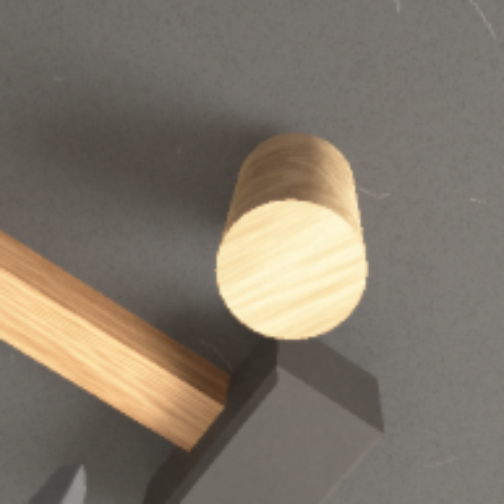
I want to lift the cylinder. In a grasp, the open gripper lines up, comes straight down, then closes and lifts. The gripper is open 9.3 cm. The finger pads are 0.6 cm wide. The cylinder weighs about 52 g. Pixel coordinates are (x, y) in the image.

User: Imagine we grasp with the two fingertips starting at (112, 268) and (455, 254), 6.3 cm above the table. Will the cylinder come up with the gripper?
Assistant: Yes.
